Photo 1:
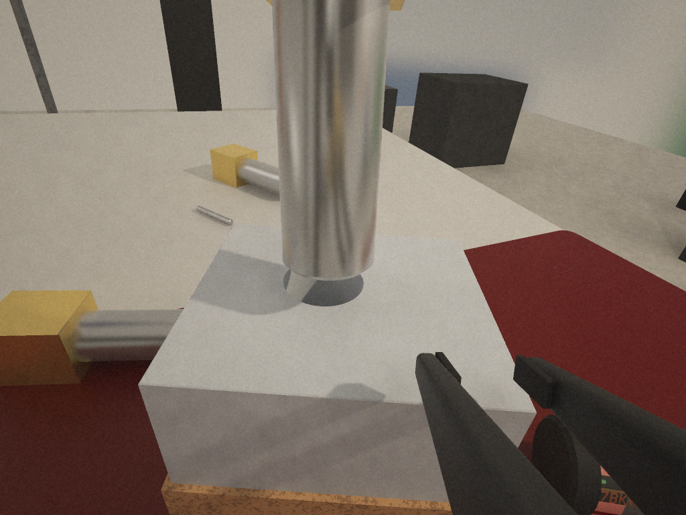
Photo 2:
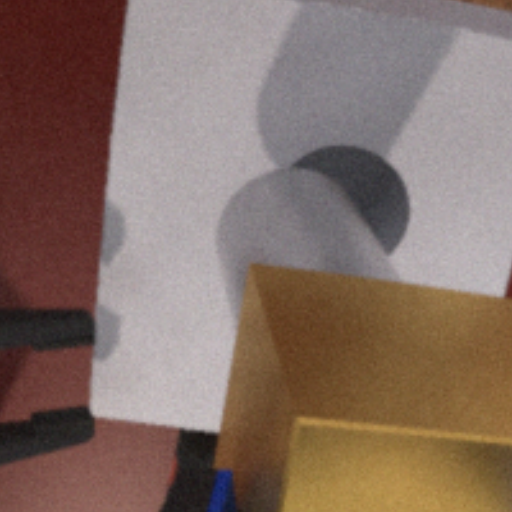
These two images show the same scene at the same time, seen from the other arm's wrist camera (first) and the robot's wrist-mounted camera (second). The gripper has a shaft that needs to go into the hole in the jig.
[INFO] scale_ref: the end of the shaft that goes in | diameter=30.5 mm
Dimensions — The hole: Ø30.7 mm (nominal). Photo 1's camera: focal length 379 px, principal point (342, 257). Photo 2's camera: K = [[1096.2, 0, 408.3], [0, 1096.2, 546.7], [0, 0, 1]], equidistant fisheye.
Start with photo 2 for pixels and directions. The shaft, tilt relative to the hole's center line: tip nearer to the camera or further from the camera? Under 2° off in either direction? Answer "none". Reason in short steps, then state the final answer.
Tip at (287, 235)
50 mm back along its center line: (327, 330)
If it were straight, that would be at (278, 337)
The difference has a component of 6.1 px nearer to the camera
At about 5.35 px/mm, that's 6.1 / 5.35 = 1.1 mm
Its tail end leans asin(1.1 / 50) = 1° that way, so its tip points further from the camera
=> none
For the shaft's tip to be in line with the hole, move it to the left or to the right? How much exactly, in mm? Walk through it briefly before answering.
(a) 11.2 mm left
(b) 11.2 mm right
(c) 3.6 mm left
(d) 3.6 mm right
Tip at (287, 235), hole at (341, 211)
Gap along the axis ≈ 15.4 mm
Pushed straight in, it lands at (290, 211)
Its miss has a component of 50.9 px to the left
Scale that way ≈ 4.53 px/mm
Offset = 50.9 / 4.53 = 11.2 mm
=> b
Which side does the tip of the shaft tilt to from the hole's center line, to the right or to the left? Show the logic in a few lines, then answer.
Tip at (287, 235)
50 mm back along its center line: (327, 330)
If it were straight, that would be at (278, 337)
The difference has a component of 49.2 px to the right
At about 5.95 px/mm, that's 49.2 / 5.95 = 8.3 mm
Its tail end leans asin(8.3 / 50) = 10° that way, so its tip points to the left
=> Left
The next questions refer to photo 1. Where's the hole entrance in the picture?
(323, 280)
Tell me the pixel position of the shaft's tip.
(328, 263)
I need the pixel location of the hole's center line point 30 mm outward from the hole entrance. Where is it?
(326, 209)
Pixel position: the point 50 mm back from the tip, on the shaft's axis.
(330, 102)
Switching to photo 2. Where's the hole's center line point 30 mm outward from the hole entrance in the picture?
(342, 260)
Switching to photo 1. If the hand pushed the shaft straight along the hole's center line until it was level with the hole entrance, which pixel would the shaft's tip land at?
(326, 299)
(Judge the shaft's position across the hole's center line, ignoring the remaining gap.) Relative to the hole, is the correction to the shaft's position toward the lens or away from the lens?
Away from the lens
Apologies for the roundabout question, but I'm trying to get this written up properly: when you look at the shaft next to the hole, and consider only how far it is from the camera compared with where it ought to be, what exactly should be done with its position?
Move it farther from the camera
